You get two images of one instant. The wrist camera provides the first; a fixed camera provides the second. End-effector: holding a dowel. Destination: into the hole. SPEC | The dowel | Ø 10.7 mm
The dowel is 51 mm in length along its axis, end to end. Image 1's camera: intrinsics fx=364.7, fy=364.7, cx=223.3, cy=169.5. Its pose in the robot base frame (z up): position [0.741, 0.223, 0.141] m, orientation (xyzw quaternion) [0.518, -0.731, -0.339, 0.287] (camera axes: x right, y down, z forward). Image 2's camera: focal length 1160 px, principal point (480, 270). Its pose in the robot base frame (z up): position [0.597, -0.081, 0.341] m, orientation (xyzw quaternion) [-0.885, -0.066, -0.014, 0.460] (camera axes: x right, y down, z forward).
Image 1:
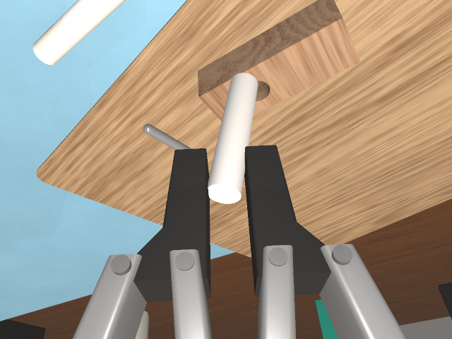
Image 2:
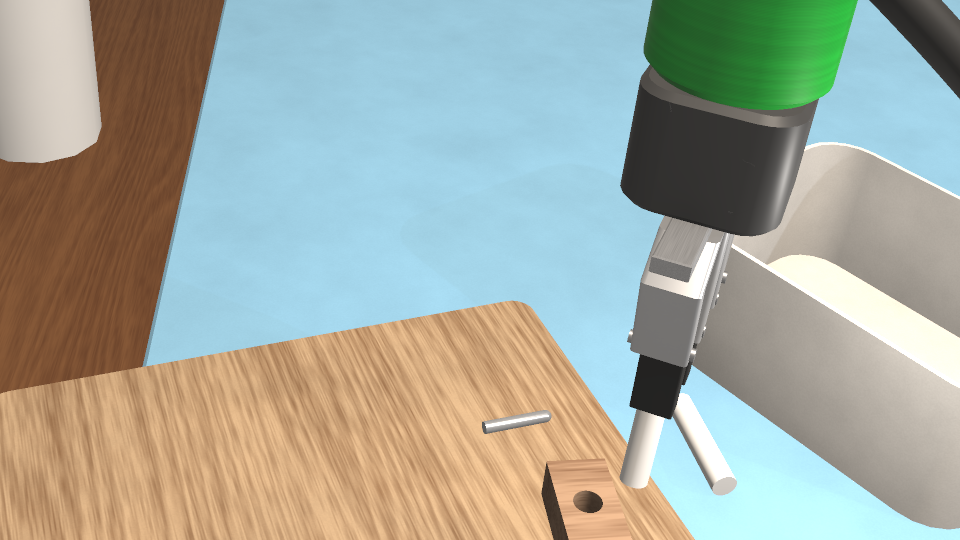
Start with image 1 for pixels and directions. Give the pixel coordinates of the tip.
(244, 84)
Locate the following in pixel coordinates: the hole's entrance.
(256, 91)
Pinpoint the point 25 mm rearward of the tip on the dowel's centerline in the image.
(235, 131)
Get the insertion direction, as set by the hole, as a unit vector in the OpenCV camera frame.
[-0.07, -0.79, 0.61]
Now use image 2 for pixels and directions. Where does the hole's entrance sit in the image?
(587, 501)
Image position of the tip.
(633, 480)
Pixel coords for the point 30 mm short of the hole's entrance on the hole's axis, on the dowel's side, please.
(599, 444)
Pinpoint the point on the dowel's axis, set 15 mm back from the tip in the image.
(642, 446)
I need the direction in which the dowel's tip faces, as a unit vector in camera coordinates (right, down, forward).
[-0.16, 0.91, 0.39]
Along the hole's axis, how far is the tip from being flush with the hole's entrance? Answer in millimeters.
11.7 mm
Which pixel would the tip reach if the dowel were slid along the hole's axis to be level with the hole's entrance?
(628, 501)
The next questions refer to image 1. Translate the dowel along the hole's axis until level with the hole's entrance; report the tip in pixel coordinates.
(241, 65)
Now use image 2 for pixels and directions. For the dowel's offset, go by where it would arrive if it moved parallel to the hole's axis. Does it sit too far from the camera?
Yes.
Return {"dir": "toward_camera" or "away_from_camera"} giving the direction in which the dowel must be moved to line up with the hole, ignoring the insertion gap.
{"dir": "toward_camera"}
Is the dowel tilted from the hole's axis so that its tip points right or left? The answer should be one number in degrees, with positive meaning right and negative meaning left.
-1
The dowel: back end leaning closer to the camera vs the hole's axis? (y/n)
no
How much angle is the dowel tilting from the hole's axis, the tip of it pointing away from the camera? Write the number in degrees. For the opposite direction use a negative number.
-13
